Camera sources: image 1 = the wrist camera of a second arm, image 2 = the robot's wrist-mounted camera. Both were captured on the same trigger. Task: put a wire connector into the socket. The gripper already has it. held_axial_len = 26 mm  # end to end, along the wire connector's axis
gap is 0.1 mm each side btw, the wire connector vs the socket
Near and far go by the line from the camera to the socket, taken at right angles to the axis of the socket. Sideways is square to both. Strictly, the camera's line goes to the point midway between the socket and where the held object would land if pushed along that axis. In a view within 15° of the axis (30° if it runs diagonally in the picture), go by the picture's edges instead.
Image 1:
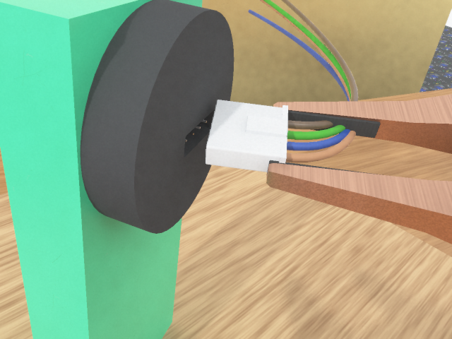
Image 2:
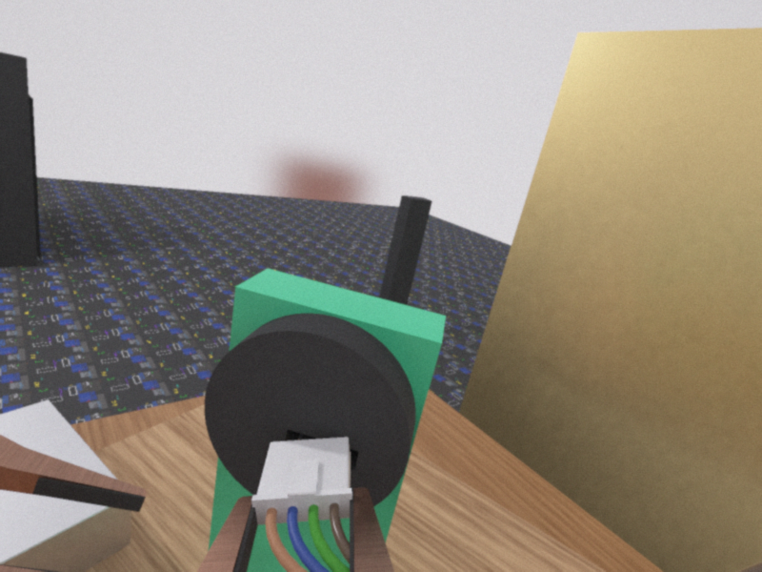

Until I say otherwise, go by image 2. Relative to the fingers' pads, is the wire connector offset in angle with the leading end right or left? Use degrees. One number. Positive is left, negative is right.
0
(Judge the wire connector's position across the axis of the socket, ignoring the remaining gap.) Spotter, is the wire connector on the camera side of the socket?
Yes
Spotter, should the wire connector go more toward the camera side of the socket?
No
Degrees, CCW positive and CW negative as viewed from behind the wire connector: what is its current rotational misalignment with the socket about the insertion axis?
13°
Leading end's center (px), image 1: (211, 130)
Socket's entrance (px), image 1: (200, 131)
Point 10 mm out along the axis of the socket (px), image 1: (225, 139)
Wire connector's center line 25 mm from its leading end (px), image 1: (281, 139)
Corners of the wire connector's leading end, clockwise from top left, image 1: (217, 98), (216, 116), (205, 165), (206, 146)
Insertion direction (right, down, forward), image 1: [-0.93, -0.29, 0.24]
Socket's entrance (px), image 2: (320, 449)
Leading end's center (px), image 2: (310, 449)
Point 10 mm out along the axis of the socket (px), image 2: (311, 468)
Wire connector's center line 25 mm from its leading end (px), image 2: (303, 505)
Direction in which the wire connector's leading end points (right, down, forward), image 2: [-0.07, -0.30, 0.95]
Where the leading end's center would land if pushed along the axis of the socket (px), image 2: (315, 440)
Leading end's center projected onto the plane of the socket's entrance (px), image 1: (198, 126)
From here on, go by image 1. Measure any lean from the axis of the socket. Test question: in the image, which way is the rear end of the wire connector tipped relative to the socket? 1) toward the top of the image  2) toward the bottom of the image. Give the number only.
1
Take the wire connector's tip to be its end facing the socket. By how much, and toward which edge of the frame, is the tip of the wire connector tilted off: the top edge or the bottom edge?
9° toward the bottom edge
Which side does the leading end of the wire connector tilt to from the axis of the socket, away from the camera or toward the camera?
Toward
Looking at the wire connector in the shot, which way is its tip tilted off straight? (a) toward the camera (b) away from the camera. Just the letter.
a
